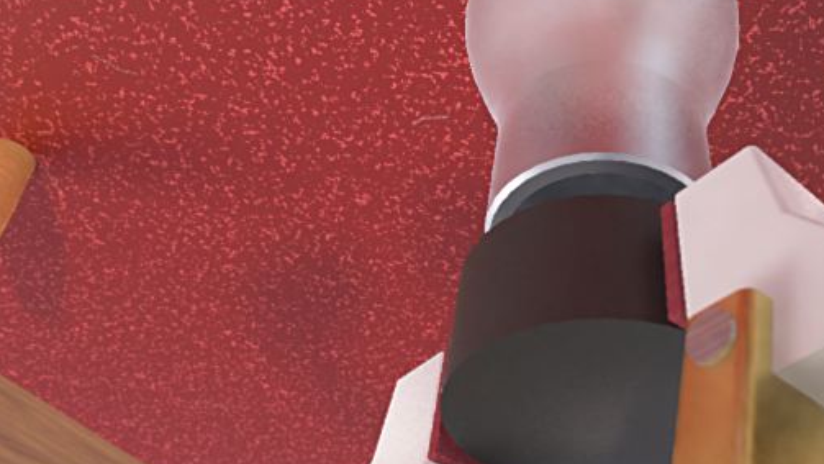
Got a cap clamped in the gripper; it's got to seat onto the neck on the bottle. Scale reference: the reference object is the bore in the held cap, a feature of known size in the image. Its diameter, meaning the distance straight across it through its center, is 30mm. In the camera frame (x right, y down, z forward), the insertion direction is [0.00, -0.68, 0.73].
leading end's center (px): (602, 293)
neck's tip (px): (602, 243)
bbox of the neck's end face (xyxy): [489, 159, 714, 312]
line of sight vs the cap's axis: 51°
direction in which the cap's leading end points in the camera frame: [0.00, -0.68, 0.73]
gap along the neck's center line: 6.4 mm
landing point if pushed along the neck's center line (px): (602, 252)
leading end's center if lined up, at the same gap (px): (602, 284)

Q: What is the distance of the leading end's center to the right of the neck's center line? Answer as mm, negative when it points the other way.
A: 0.0

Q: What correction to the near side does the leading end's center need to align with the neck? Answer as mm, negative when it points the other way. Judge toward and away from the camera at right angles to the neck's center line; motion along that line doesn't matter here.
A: 1.6

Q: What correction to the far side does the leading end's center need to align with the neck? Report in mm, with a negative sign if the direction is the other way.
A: -1.6
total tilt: 0°
